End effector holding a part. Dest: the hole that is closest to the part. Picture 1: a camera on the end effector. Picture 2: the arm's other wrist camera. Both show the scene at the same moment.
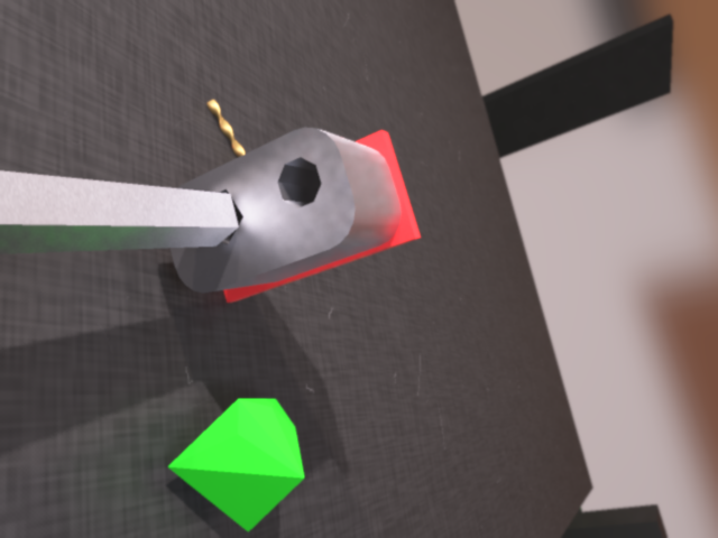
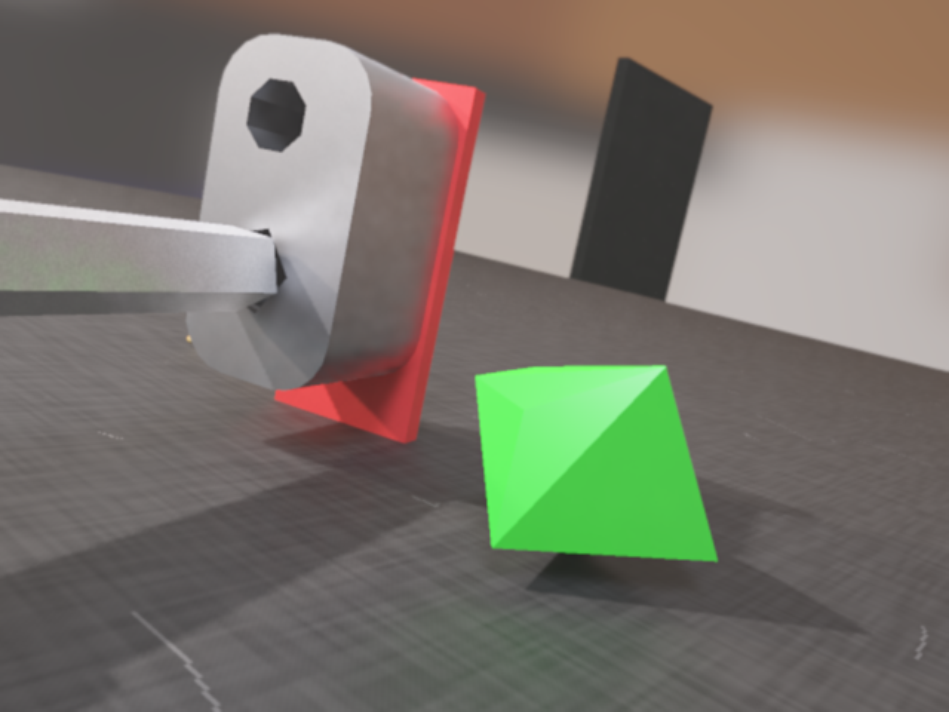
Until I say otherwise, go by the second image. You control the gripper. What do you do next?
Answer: Roll the part 20° anticlockwise, as seen from its back end. Then push it straight in.
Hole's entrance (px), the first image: (219, 217)
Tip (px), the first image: (216, 217)
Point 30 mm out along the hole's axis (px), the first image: (145, 214)
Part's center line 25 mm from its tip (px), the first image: (155, 215)
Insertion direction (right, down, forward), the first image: [0.41, -0.06, 0.91]
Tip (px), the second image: (246, 268)
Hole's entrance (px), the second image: (250, 268)
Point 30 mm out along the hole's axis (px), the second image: (133, 262)
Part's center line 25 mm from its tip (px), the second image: (150, 263)
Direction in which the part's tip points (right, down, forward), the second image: [0.41, -0.06, 0.91]
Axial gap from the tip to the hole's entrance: 1.3 mm
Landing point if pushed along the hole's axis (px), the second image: (251, 268)
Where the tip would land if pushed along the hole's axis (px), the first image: (219, 217)

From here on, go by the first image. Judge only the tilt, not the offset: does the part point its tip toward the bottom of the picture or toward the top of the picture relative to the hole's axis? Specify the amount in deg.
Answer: 0°
